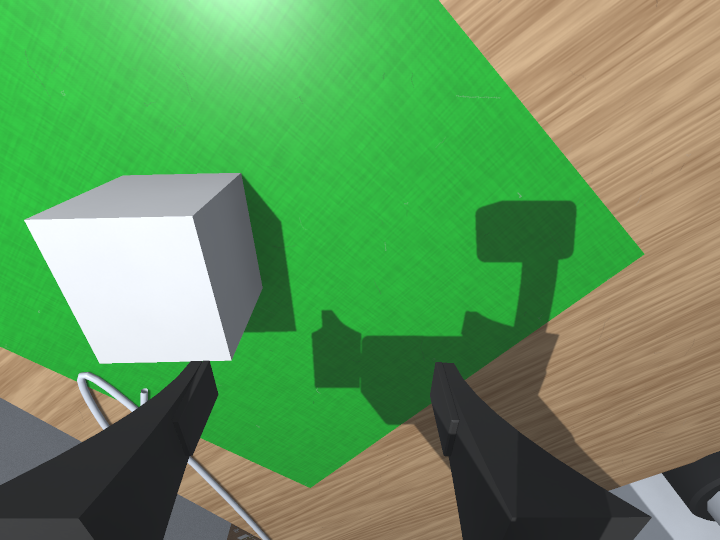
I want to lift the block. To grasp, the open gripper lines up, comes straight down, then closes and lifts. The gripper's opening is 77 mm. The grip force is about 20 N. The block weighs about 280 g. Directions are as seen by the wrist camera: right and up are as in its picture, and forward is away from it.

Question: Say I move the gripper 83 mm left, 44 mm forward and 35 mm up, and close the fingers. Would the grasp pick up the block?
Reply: Yes

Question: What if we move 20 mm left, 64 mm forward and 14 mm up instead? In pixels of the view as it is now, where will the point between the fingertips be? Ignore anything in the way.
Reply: (298, 315)

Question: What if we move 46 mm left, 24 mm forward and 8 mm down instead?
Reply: (221, 380)

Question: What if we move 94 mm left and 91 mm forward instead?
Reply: (186, 332)

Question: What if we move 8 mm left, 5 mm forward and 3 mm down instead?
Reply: (305, 381)
